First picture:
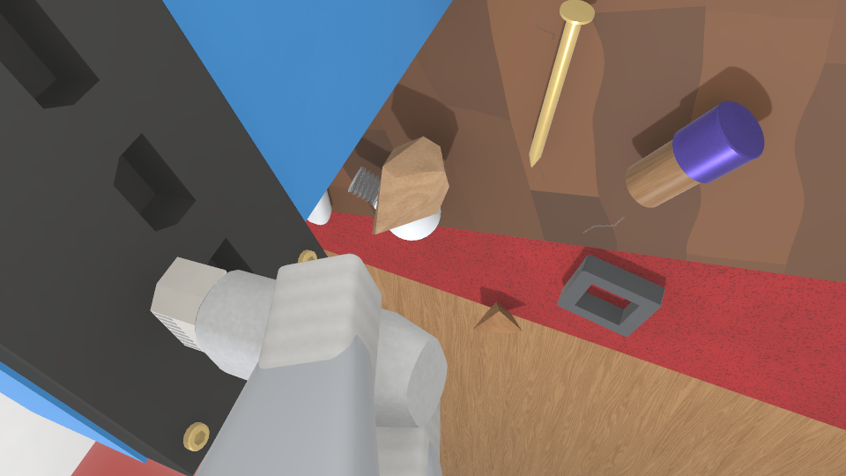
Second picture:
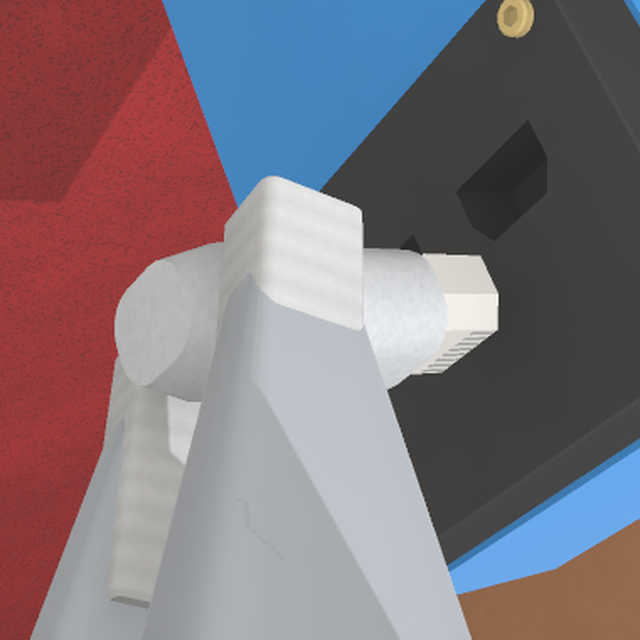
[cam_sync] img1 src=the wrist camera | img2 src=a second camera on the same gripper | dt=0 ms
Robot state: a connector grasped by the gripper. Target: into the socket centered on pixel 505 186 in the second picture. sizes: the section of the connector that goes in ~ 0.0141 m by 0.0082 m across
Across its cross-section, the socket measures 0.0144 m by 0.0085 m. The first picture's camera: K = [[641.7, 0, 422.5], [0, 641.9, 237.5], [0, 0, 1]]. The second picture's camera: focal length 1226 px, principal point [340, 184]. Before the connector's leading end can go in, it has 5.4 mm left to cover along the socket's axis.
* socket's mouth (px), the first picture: [233, 282]
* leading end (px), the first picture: [183, 305]
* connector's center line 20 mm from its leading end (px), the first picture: [289, 339]
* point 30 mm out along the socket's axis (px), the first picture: [375, 314]
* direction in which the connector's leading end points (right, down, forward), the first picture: [-0.89, -0.19, 0.41]
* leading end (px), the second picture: [456, 319]
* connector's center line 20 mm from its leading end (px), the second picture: [325, 321]
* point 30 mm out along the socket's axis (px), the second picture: [294, 183]
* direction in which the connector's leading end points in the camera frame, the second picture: [0.74, 0.07, 0.67]
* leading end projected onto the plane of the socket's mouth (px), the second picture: [490, 317]
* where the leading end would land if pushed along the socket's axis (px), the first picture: [159, 299]
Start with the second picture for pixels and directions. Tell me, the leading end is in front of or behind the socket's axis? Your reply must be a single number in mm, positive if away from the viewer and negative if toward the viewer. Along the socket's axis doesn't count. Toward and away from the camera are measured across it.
3.3
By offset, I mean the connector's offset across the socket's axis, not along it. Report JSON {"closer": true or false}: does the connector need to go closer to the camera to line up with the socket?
{"closer": true}
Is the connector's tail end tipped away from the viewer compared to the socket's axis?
no
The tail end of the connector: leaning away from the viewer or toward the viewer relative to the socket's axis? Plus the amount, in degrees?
toward, 4 deg
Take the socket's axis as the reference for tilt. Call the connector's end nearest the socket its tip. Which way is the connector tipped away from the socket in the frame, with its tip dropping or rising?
dropping
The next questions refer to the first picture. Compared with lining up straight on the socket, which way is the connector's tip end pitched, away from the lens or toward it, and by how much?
Toward the lens, 5°
